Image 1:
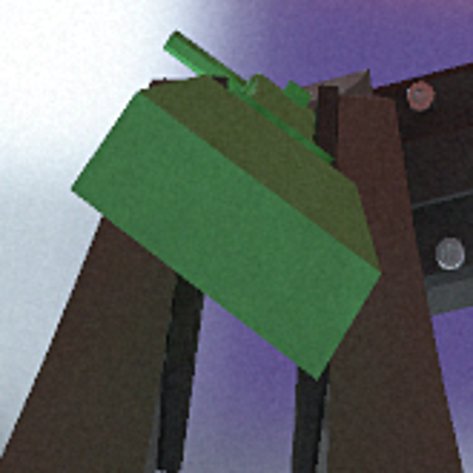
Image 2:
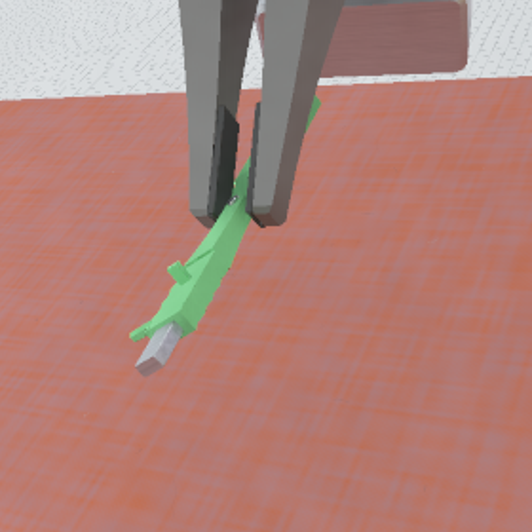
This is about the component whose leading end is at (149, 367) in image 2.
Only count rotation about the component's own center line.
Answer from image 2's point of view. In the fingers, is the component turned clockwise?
No
